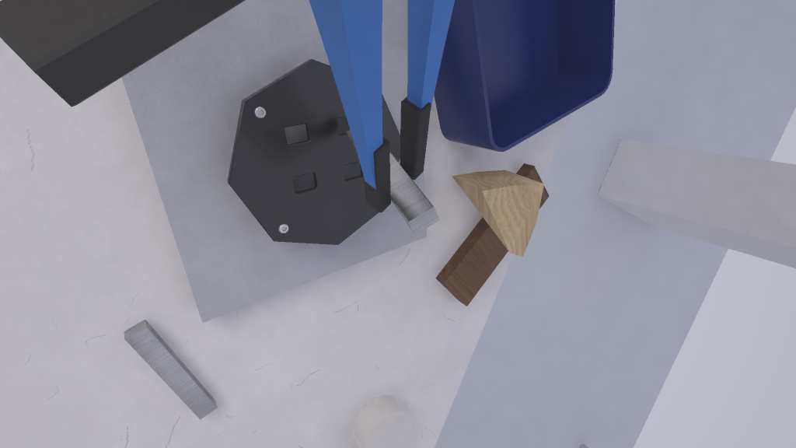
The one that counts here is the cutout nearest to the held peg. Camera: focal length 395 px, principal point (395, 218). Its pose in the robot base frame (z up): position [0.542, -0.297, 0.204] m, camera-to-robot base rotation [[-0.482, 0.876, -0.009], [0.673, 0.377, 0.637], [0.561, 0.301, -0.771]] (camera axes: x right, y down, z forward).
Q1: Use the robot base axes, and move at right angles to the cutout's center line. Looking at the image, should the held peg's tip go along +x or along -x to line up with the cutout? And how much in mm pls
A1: -x, 2 mm
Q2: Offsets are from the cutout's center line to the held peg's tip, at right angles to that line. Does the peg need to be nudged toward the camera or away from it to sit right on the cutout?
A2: Away from it
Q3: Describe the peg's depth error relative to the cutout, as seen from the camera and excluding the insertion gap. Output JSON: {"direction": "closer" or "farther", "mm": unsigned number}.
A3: {"direction": "closer", "mm": 2}
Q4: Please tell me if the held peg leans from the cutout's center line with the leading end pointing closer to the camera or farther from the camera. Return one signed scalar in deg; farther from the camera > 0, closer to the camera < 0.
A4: 4
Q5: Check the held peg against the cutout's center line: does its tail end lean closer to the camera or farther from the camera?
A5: closer
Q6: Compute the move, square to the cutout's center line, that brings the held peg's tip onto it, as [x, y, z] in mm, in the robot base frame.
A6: [-2.3, 0.8, 0.0]
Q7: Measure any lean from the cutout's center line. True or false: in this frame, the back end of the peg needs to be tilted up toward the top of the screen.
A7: True
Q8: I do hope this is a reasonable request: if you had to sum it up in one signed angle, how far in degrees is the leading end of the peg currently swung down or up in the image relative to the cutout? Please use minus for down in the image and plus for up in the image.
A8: +20°
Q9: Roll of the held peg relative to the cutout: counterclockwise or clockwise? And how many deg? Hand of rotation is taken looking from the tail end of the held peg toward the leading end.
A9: counterclockwise, 26 degrees
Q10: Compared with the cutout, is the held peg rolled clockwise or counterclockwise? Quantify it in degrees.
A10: counterclockwise, 26 degrees
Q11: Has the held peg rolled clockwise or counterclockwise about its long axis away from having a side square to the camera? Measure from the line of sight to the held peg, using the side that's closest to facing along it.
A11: clockwise
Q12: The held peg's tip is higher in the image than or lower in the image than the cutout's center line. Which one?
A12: lower
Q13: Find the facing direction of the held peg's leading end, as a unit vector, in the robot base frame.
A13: [-0.34, -0.04, -0.94]
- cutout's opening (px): (348, 125)
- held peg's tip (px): (358, 132)
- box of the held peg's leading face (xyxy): [346, 120, 371, 143]
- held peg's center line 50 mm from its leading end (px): (402, 192)
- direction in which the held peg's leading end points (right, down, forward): [-0.39, -0.60, 0.70]
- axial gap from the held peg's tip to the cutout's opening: 14 mm
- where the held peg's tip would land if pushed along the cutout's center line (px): (344, 128)
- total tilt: 20 degrees
